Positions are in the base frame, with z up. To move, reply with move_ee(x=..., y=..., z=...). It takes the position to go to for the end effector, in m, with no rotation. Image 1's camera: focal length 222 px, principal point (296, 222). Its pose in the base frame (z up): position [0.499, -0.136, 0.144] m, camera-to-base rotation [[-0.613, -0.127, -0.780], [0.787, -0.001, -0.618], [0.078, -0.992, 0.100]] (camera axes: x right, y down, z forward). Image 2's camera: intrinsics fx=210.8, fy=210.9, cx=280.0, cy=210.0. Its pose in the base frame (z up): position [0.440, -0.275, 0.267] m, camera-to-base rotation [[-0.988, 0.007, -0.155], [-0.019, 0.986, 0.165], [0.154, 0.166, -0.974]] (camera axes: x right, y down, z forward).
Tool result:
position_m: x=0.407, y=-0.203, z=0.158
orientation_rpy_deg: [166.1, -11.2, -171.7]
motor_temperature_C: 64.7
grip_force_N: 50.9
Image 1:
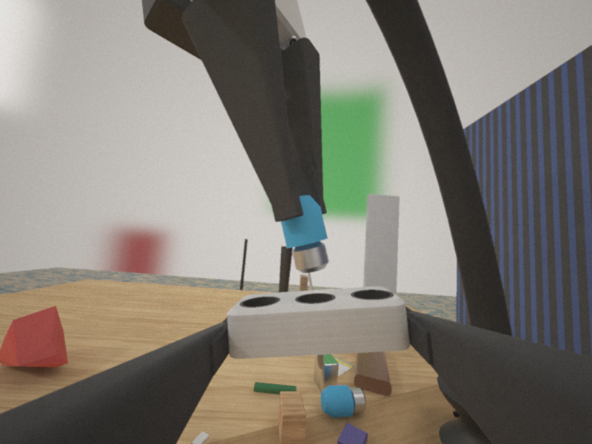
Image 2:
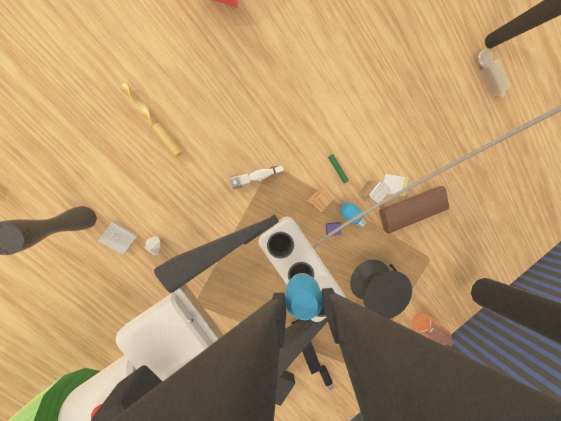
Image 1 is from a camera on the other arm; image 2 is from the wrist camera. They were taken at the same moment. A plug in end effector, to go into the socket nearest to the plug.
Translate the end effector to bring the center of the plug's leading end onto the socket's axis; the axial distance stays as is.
move_ee(x=0.406, y=-0.204, z=0.158)
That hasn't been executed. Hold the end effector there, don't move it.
move_ee(x=0.407, y=-0.203, z=0.158)
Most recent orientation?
[166.1, -11.2, -171.7]
